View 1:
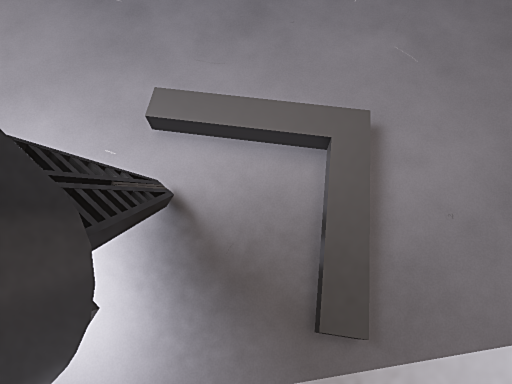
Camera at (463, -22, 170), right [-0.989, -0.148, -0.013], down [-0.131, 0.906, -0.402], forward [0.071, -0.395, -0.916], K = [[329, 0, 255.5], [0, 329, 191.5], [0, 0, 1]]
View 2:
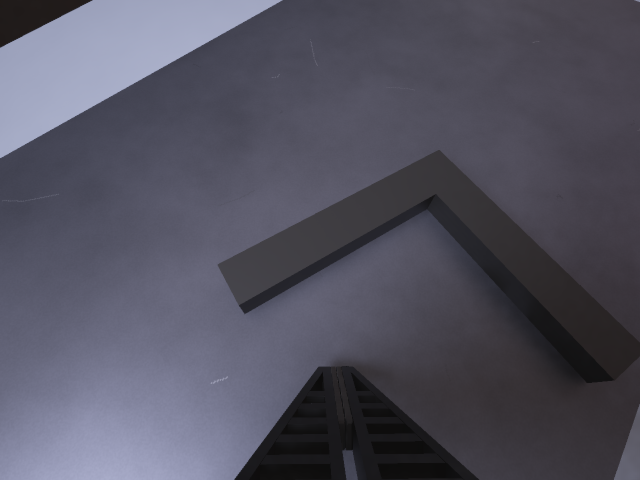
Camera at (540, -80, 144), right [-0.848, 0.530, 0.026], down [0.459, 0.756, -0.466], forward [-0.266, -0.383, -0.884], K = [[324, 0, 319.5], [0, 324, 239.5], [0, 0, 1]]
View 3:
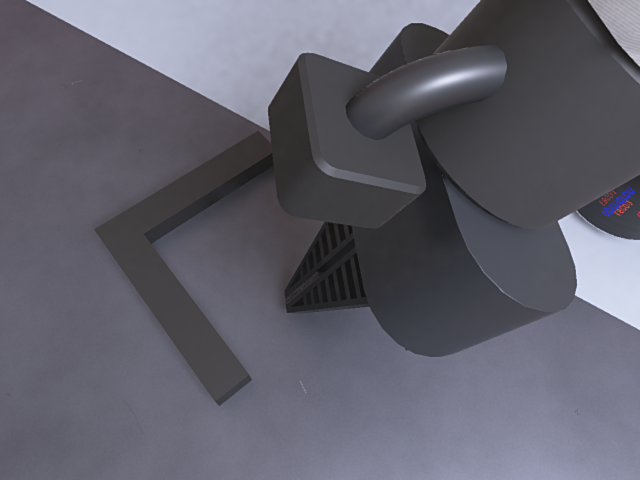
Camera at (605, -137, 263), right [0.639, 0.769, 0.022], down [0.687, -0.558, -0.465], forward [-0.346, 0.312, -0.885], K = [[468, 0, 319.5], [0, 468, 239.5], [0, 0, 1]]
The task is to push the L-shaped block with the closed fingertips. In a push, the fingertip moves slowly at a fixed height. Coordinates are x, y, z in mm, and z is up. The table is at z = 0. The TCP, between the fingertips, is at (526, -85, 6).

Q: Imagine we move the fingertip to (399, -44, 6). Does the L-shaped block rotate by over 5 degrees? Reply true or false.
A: true
